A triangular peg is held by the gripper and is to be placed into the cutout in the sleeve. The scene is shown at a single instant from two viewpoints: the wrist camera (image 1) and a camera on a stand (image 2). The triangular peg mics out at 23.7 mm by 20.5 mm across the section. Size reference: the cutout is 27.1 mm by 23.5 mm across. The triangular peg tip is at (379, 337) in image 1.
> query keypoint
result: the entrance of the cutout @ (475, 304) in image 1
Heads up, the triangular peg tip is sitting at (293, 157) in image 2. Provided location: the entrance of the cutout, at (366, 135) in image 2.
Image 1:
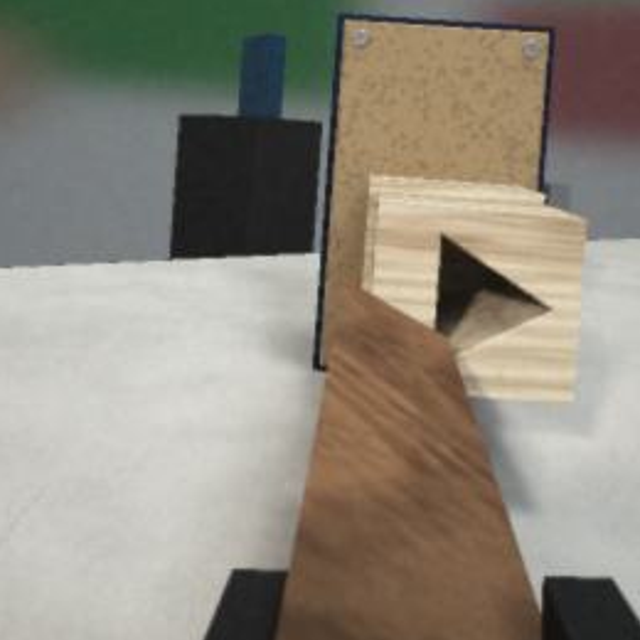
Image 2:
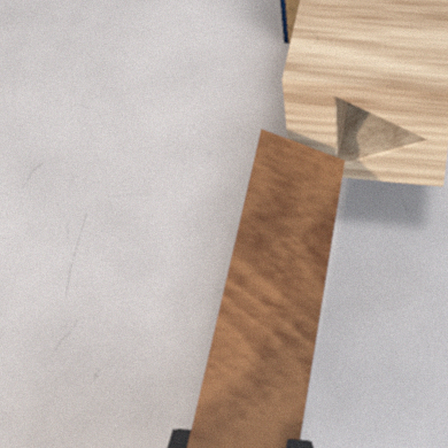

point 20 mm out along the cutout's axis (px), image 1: (493, 333)
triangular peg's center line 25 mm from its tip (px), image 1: (380, 390)
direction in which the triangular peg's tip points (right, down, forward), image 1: [0.05, -0.04, 1.00]
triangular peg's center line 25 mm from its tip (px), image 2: (277, 238)
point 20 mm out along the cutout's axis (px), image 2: (357, 198)
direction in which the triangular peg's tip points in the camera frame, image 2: [0.13, -0.80, 0.59]
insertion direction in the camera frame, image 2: [0.13, -0.78, 0.61]
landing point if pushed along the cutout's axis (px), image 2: (295, 147)
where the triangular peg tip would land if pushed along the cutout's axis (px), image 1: (379, 332)
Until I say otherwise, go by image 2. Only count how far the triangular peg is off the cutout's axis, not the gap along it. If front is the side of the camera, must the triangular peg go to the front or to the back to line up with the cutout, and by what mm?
To the front, 9.8 mm.
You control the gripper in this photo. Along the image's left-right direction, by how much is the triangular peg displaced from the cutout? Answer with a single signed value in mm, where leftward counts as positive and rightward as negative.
+17.8 mm
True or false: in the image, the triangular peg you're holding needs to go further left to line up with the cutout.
False
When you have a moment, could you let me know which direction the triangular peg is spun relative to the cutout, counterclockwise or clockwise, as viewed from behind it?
Counterclockwise
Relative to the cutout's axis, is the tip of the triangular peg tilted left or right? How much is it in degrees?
0 degrees
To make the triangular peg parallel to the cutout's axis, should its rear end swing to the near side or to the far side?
near side
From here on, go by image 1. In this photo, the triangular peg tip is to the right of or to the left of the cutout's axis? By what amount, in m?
0.0203 m left
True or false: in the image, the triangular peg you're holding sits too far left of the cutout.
True
